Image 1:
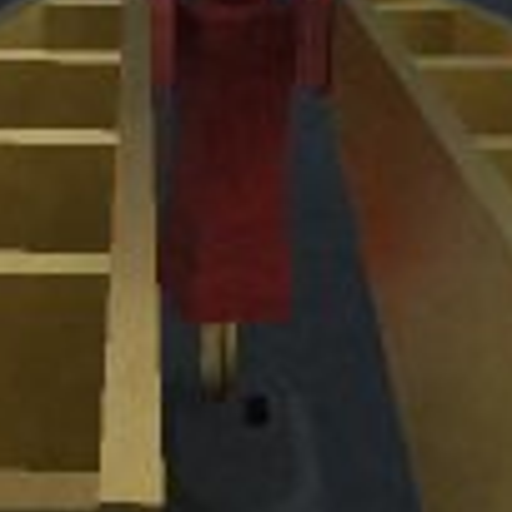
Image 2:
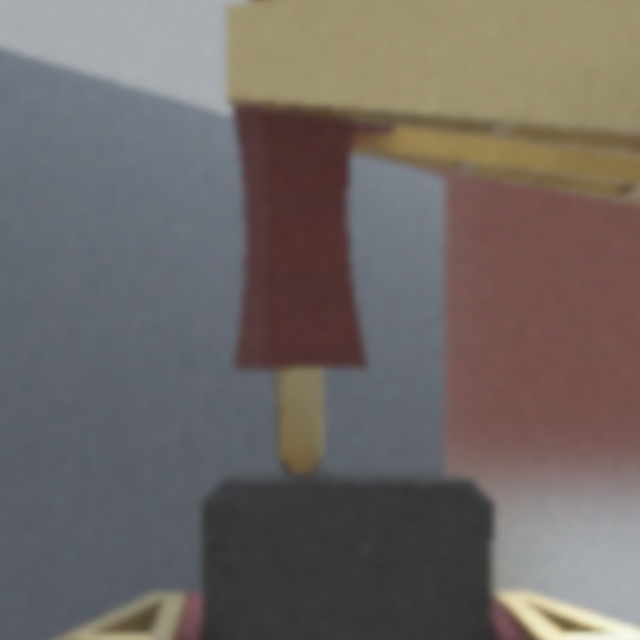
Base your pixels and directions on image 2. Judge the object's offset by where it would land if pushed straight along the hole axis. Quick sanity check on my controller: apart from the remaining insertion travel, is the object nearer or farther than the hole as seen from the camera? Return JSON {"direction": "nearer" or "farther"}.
{"direction": "nearer"}

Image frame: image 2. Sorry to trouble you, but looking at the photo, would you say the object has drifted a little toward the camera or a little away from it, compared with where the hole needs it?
toward

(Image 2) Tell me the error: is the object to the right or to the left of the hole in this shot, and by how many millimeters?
To the left, 1 millimeter

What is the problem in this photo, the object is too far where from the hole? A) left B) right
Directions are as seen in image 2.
A
